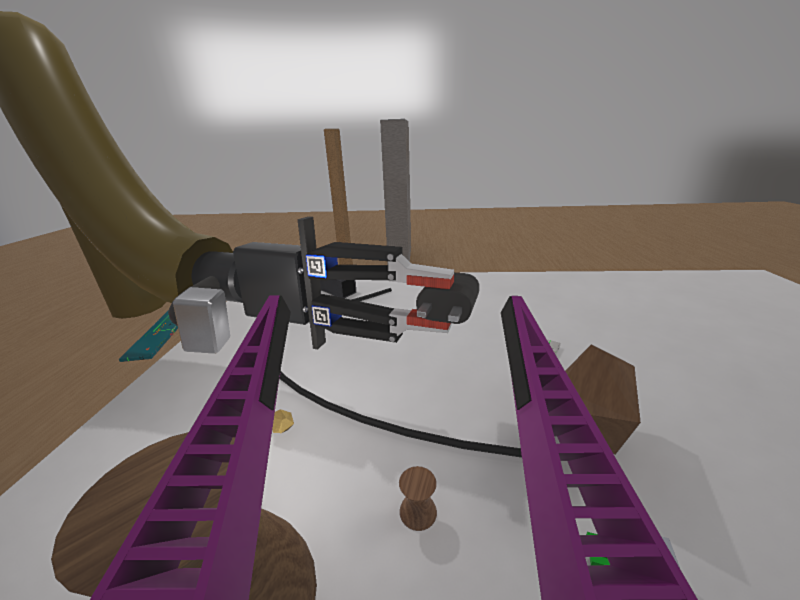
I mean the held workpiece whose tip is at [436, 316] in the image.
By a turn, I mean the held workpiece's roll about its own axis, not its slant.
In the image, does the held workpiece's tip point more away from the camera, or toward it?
Toward
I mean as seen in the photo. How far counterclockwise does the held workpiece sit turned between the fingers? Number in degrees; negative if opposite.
-0.3
